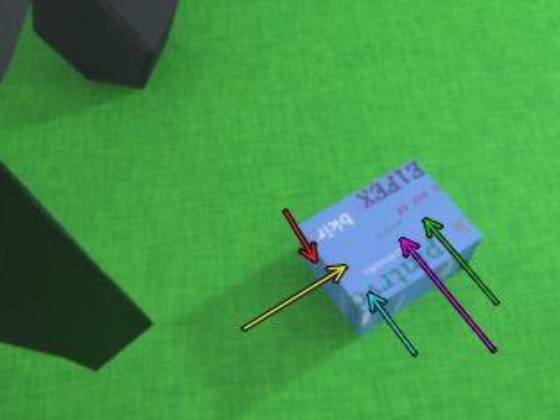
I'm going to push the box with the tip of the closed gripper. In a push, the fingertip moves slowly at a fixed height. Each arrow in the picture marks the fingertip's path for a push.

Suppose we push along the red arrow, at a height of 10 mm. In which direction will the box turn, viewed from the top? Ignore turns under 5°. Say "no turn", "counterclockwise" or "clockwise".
counterclockwise
